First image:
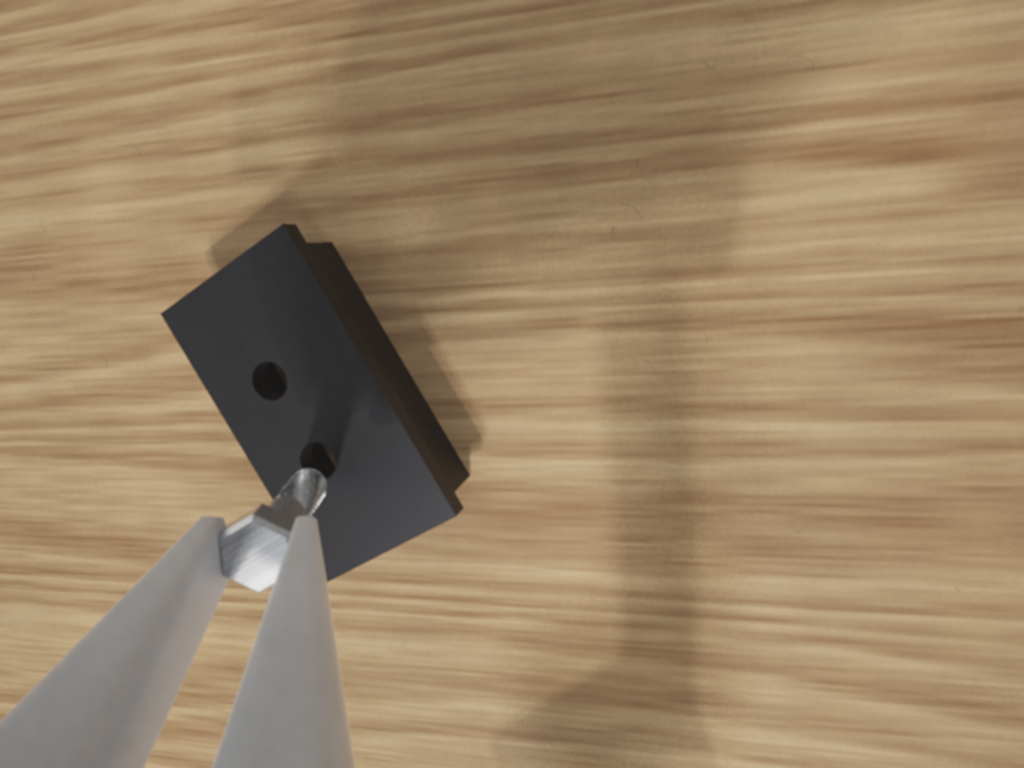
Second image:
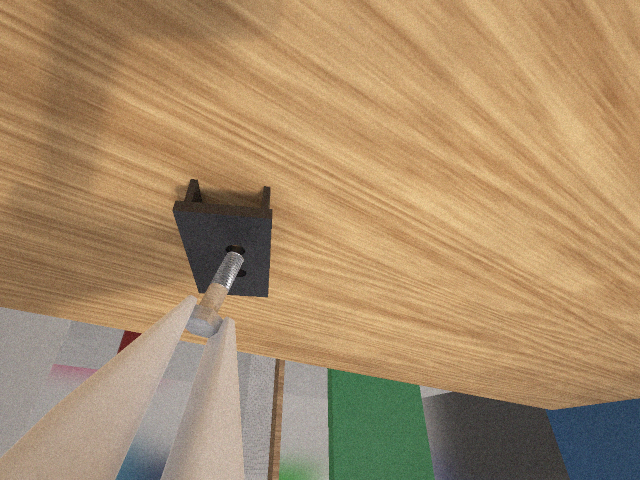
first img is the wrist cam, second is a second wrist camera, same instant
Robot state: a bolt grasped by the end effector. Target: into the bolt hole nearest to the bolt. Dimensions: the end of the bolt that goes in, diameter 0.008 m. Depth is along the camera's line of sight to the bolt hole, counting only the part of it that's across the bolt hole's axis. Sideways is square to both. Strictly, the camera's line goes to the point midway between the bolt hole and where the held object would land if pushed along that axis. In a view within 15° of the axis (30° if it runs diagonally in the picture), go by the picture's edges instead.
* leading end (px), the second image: (235, 257)
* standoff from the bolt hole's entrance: 5.8 mm
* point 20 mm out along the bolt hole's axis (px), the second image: (228, 290)
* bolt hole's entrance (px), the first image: (317, 461)

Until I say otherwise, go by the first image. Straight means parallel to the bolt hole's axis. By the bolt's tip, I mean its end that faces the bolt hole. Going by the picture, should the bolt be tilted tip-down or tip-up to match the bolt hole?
tip-down
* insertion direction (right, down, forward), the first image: [0.25, -0.19, 0.95]
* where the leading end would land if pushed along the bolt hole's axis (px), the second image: (237, 246)
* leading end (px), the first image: (309, 485)
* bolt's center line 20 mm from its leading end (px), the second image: (216, 294)
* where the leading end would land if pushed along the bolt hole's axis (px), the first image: (322, 476)
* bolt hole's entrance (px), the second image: (235, 250)
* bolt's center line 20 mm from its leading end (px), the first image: (282, 520)
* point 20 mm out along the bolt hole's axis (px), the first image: (266, 491)

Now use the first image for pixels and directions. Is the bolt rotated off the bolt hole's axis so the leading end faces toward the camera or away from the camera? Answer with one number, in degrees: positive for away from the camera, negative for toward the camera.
13

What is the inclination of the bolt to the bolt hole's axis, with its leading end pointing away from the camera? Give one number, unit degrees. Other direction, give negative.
13
